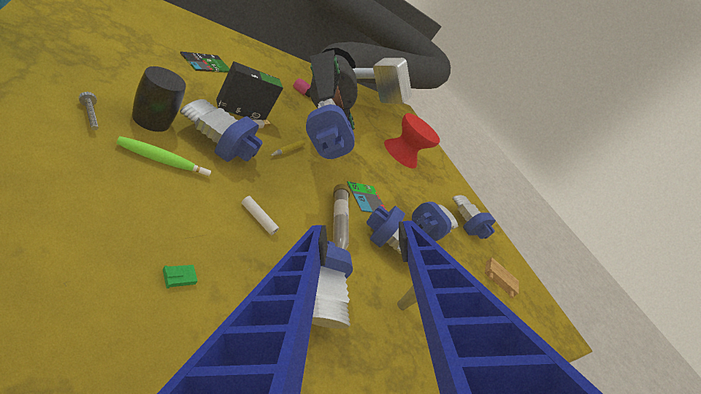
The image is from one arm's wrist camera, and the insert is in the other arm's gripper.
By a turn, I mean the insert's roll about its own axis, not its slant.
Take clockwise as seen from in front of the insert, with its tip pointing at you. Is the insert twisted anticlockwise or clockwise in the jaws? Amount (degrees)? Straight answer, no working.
anticlockwise, 9.4°
